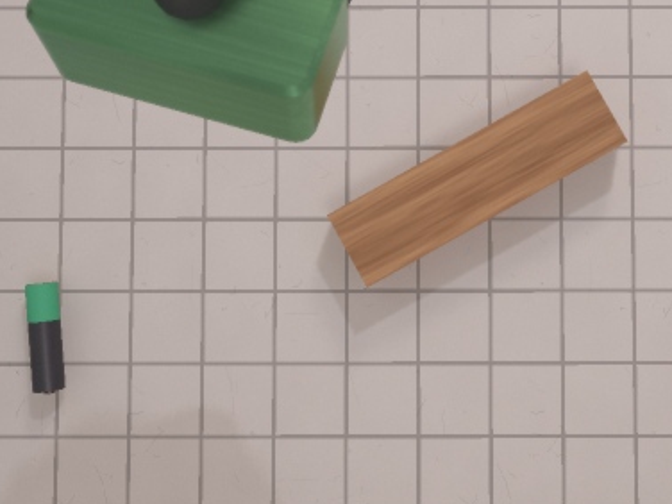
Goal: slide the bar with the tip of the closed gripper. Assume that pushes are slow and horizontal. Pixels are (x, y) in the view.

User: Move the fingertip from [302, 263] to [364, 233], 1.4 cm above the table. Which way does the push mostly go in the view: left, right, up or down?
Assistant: right

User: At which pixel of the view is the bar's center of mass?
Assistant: [476, 179]

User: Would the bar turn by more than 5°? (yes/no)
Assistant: no
